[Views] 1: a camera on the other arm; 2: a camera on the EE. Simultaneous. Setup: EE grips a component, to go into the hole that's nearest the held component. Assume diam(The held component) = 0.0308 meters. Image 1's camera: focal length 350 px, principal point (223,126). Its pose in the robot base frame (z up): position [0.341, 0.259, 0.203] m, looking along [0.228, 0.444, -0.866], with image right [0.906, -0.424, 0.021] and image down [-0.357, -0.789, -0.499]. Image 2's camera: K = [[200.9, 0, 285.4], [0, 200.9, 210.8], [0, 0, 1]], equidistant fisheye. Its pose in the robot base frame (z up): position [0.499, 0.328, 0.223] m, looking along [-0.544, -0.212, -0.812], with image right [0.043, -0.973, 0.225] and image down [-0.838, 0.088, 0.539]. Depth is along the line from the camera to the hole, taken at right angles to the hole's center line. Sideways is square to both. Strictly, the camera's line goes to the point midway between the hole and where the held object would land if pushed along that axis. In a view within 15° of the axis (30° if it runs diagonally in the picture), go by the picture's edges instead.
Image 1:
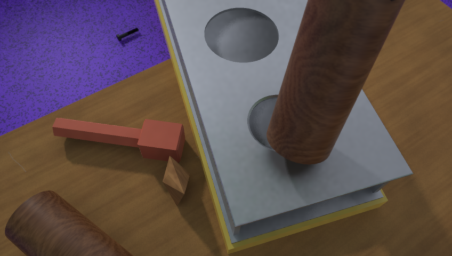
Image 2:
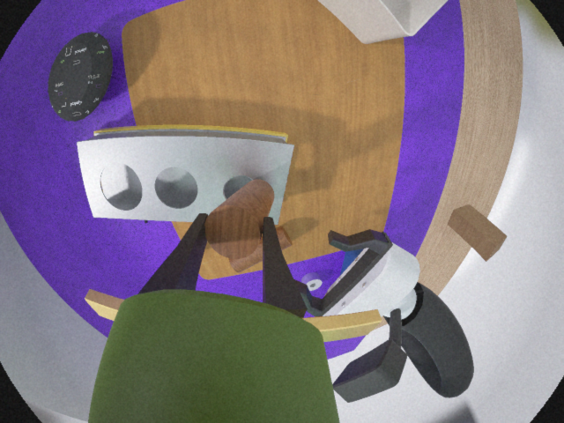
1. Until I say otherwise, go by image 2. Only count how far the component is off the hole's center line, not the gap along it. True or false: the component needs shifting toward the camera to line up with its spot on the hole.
True

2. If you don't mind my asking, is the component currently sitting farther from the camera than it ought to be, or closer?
farther

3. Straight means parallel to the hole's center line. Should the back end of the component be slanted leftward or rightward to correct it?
It should be slanted rightward.

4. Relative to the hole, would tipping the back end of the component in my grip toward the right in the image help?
Yes

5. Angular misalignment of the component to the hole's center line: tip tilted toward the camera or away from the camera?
away

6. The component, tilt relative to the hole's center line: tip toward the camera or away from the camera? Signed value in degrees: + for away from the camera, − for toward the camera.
17
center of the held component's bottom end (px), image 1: (298,140)
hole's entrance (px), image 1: (280,122)
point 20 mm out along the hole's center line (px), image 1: (287,100)
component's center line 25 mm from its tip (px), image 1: (315,97)
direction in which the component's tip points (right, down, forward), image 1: [-0.16, 0.76, 0.63]
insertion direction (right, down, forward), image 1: [-0.02, 0.50, 0.87]
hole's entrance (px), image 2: (240,191)
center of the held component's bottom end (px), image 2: (258,195)
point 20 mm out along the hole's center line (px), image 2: (241,201)
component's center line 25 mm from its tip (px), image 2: (253,202)
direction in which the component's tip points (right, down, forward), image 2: [0.03, -0.30, 0.95]
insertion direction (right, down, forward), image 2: [-0.23, -0.54, 0.81]
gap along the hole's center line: 8.8 mm
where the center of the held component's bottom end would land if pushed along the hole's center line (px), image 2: (257,191)
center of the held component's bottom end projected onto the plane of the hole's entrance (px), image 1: (294,148)

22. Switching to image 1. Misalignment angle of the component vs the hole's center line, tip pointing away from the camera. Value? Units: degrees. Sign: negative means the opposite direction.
-22

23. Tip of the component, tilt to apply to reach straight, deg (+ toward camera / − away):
-22°
